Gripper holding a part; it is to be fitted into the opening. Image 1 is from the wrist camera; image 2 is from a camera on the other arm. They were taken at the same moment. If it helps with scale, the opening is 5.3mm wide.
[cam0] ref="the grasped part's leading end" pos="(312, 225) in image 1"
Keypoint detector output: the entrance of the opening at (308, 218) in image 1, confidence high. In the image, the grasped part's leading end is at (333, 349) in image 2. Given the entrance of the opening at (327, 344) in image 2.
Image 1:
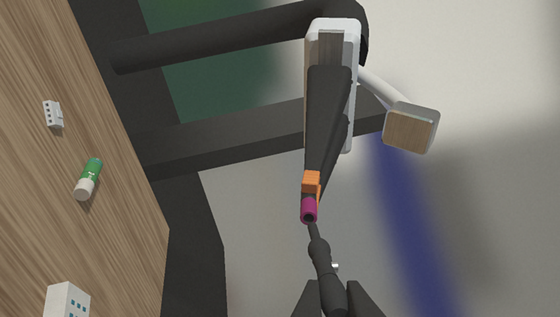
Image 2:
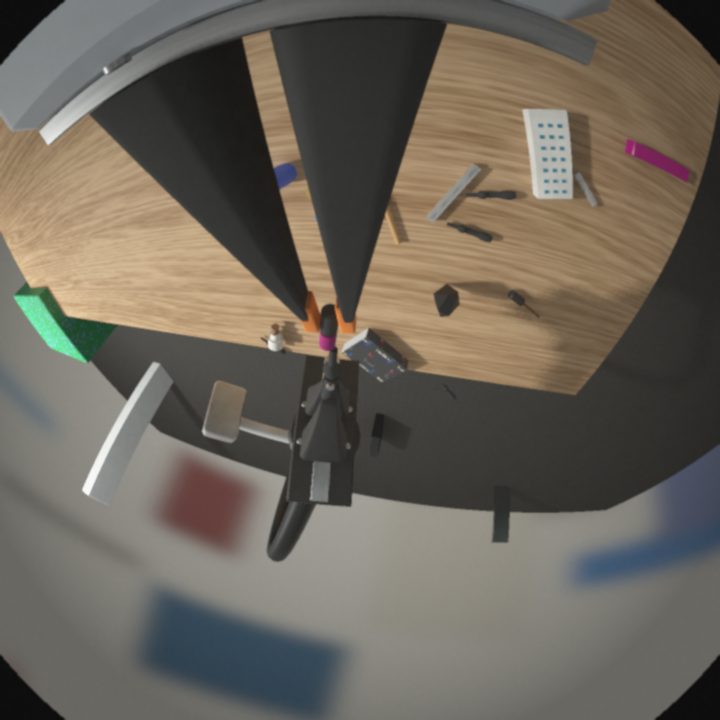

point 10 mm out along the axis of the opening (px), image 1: (308, 230)
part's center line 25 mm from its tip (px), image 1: (321, 259)
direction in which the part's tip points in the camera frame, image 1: [-0.10, -0.42, 0.90]
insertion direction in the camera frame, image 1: [0.07, -0.40, 0.91]
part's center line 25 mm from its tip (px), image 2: (331, 375)
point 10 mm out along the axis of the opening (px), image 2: (326, 353)
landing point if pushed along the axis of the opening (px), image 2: (333, 348)
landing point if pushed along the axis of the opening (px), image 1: (311, 224)
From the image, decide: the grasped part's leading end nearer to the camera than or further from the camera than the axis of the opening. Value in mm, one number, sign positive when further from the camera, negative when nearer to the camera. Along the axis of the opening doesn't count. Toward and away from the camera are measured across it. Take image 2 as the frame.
-1.7
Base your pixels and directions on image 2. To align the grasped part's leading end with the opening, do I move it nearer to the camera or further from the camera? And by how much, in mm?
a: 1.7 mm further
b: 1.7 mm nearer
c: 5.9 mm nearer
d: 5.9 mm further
a
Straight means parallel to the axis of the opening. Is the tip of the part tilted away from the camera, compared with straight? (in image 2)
Yes
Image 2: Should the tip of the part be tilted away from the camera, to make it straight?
No
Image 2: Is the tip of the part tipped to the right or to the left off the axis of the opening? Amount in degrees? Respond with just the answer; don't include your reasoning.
left, 1°
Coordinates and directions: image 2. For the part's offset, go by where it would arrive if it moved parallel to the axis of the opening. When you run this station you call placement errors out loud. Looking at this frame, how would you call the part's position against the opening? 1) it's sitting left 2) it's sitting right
2
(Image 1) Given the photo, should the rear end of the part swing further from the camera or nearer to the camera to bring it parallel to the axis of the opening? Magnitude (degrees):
nearer, 2°
